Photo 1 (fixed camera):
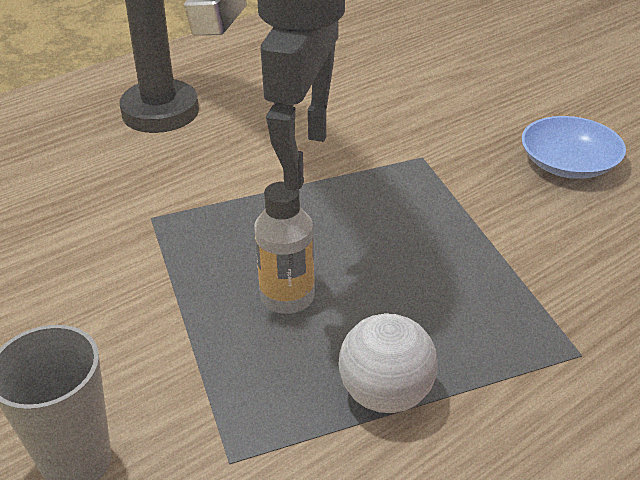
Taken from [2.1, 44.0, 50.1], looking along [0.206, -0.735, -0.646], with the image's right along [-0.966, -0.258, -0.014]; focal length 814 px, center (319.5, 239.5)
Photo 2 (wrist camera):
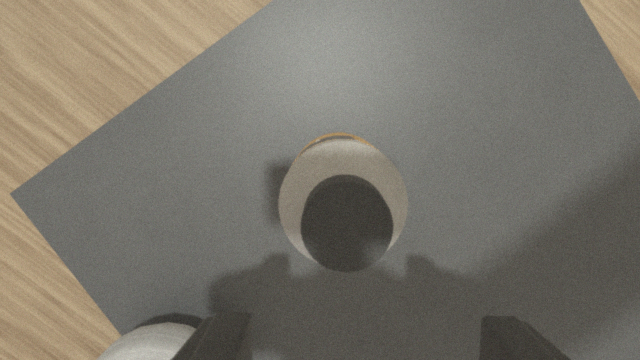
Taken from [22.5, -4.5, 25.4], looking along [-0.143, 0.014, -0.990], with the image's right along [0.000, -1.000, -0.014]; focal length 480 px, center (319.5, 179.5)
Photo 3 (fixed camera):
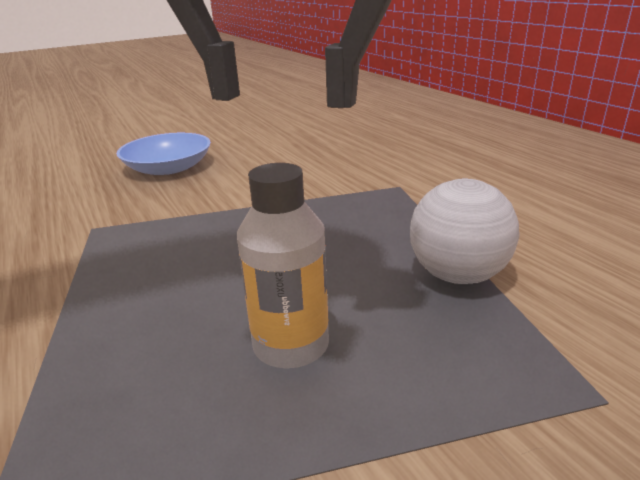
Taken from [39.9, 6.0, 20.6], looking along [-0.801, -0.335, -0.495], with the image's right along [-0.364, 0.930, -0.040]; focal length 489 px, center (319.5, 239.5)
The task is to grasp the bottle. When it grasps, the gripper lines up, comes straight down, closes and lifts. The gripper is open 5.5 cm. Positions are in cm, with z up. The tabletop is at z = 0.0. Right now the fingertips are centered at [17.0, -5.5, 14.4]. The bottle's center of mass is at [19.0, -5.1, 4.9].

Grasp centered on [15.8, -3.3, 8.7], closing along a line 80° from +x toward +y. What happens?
The fingers miss it, and close on air.
